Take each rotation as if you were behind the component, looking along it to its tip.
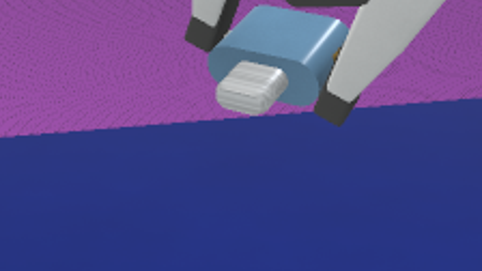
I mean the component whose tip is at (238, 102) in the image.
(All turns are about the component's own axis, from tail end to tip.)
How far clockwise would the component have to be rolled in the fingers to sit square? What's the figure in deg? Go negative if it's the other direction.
-22
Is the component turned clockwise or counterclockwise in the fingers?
clockwise
